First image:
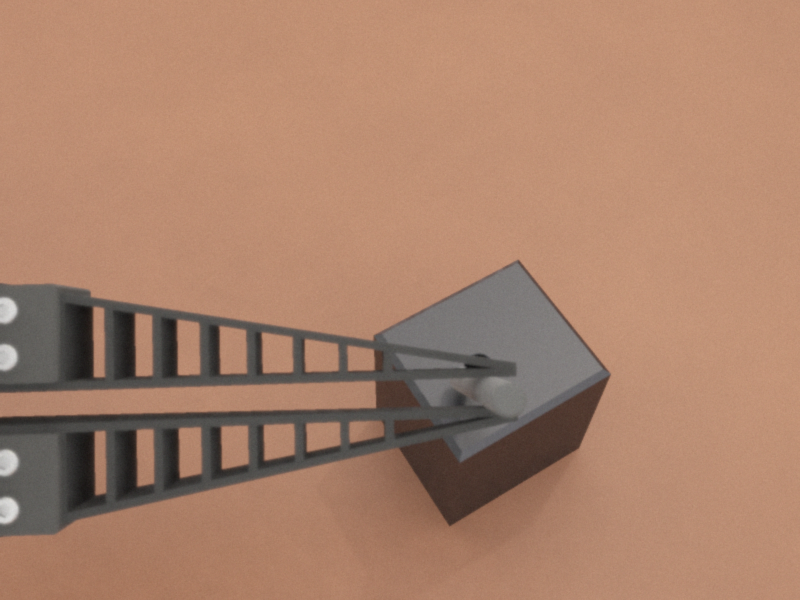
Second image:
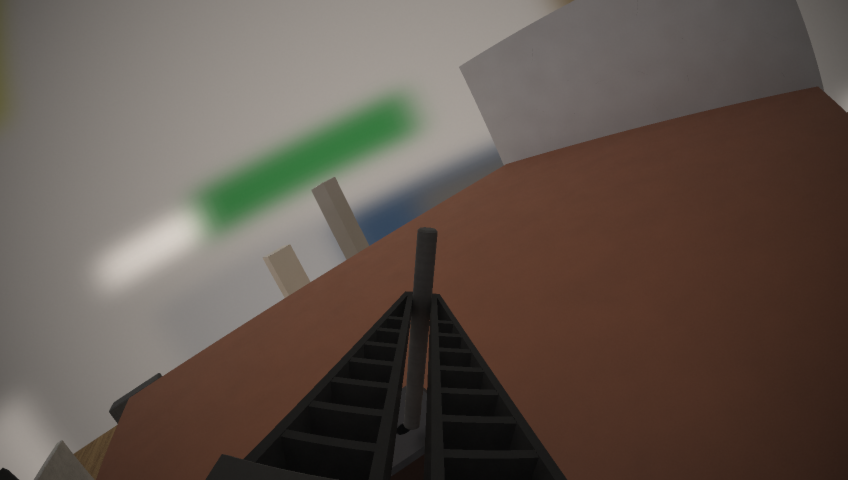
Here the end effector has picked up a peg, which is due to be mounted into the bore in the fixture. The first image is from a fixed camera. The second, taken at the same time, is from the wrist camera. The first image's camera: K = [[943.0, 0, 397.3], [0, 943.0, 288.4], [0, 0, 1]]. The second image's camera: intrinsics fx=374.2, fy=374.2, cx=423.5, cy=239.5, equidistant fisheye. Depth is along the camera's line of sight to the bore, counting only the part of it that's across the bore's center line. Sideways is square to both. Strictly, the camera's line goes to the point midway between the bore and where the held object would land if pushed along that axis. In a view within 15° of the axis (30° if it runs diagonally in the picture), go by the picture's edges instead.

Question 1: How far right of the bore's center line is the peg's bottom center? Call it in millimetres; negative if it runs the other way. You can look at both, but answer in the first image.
-3.6
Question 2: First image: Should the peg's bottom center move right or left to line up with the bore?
Right
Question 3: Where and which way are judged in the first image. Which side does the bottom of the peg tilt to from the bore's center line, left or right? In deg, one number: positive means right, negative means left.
-7
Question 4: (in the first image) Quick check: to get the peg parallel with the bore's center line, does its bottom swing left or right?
Right
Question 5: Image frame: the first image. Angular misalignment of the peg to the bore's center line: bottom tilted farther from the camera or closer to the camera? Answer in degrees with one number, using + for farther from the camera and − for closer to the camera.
28
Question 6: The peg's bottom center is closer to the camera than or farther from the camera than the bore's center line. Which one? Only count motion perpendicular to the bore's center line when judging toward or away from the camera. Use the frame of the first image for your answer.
Closer
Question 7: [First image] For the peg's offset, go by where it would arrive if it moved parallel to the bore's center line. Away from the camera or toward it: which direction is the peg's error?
Toward the camera.
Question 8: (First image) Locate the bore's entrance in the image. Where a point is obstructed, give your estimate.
(478, 365)
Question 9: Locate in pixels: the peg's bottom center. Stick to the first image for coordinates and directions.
(461, 379)
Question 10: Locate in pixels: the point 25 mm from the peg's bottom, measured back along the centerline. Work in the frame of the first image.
(474, 384)
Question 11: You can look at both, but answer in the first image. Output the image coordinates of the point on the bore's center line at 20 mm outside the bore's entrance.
(485, 325)
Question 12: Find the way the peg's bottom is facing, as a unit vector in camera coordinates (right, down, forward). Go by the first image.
[-0.04, 0.05, 1.00]
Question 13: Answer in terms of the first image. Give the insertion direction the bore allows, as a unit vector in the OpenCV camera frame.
[0.00, 0.53, 0.85]
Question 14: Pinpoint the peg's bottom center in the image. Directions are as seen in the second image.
(411, 425)
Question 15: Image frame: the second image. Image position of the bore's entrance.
(403, 428)
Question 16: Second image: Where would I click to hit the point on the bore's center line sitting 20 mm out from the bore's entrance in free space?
(378, 389)
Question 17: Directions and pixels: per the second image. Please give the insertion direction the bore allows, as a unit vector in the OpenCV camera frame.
[0.42, 0.88, 0.21]
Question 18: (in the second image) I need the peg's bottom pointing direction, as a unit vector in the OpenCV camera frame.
[-0.08, 0.97, 0.23]
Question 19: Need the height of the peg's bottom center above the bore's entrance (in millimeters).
3.9
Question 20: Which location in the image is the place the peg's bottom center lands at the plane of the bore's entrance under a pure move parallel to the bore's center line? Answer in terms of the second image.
(416, 432)
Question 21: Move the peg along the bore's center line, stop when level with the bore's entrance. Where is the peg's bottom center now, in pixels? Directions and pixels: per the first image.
(460, 386)
